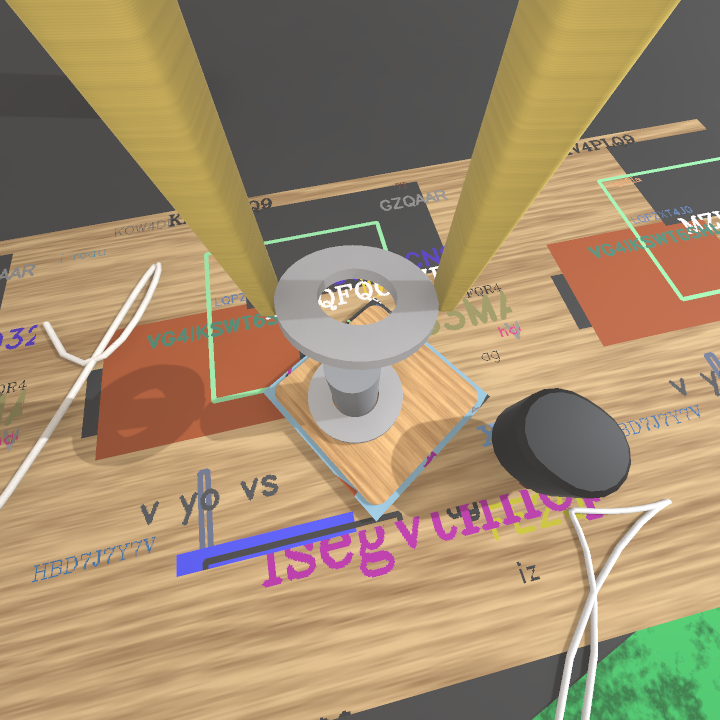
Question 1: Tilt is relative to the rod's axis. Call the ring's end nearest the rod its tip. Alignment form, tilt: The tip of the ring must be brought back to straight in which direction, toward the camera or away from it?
The tip must be brought back 13° away from the camera.

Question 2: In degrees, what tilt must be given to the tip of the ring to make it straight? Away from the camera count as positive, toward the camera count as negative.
+13°

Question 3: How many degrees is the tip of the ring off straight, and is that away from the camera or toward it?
13°, toward the camera

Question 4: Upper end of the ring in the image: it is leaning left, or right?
right

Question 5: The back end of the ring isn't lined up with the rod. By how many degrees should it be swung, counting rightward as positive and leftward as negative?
-5°

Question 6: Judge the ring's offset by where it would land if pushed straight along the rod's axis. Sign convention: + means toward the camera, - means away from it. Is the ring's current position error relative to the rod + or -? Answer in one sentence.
The error is -.

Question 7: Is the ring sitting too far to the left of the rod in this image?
No

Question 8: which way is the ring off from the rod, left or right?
right

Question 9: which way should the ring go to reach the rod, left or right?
left
